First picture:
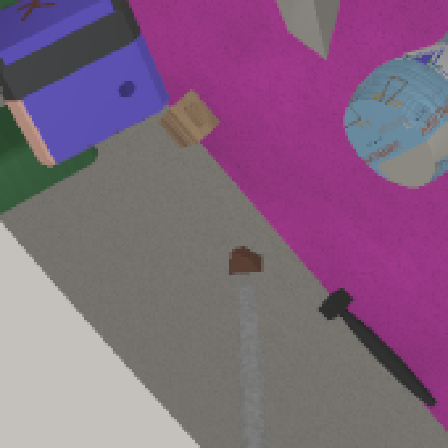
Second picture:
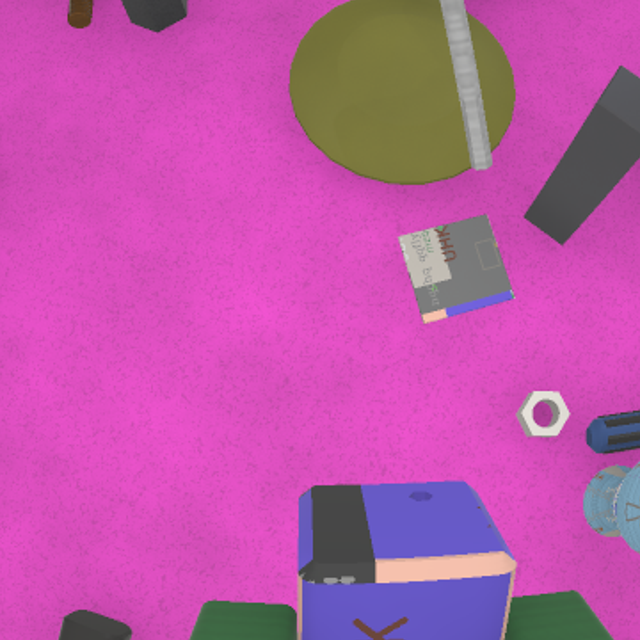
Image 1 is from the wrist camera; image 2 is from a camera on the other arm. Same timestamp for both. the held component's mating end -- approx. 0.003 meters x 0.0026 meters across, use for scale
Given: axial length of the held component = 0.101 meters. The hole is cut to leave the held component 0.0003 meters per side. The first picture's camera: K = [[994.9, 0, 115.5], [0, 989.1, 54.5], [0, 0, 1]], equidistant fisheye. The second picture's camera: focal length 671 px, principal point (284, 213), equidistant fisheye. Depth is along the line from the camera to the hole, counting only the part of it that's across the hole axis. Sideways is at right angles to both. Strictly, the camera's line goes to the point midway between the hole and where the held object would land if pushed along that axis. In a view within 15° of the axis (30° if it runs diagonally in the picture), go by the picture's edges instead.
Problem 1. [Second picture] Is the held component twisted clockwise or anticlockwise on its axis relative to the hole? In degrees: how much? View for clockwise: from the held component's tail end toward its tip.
Unclear from this view: somewhere between 32.0 deg clockwise and 5.0 deg anticlockwise. I'd look again from closer, or from another side.
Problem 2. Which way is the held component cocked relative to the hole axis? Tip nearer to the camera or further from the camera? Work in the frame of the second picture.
further
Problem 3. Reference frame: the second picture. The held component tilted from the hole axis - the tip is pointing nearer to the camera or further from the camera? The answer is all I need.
further
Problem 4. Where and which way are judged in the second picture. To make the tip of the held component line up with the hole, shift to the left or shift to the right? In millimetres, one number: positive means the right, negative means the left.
-7.0
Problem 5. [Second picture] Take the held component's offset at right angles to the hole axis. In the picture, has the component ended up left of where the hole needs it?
No
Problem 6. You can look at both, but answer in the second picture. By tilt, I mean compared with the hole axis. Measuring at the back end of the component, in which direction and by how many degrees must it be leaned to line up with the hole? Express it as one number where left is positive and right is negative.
-9.1°
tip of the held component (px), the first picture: (246, 290)
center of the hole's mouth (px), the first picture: (127, 89)
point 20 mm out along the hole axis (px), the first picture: (166, 151)
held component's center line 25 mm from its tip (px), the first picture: (253, 408)
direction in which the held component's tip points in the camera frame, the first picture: [0.07, -0.41, 0.91]
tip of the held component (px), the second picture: (482, 166)
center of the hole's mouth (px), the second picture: (421, 496)
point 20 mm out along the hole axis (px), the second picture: (428, 368)
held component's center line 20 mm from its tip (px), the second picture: (456, 23)
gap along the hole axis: 48.3 mm
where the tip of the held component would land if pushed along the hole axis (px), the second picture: (468, 494)
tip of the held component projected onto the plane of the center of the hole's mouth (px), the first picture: (137, 118)
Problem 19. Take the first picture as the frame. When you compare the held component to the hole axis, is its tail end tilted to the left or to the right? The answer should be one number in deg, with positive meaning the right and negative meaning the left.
-16.8
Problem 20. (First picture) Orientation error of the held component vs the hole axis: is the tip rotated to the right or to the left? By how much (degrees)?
right, 16.8 deg
